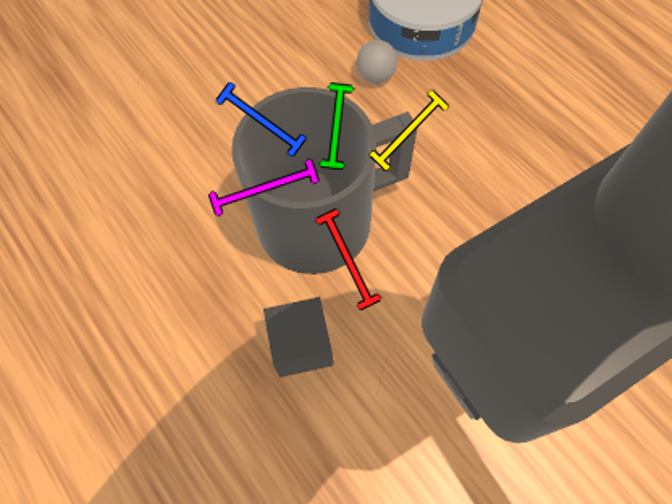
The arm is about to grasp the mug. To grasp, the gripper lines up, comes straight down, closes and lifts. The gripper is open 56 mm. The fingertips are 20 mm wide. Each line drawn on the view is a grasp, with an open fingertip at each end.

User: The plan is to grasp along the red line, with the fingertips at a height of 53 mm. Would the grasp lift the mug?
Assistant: Yes
